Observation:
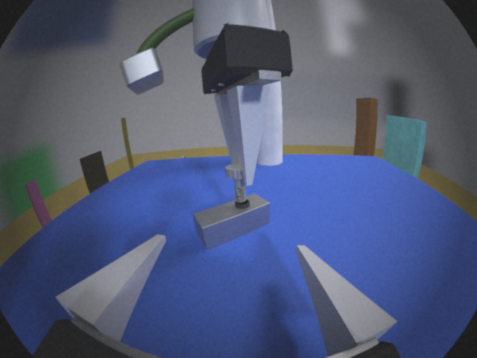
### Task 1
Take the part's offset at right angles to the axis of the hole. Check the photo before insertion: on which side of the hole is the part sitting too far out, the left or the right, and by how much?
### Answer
The left, 2 mm
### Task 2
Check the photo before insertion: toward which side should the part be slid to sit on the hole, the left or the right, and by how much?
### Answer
The right, 2 mm
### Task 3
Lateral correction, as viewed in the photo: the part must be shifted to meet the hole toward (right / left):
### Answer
Right
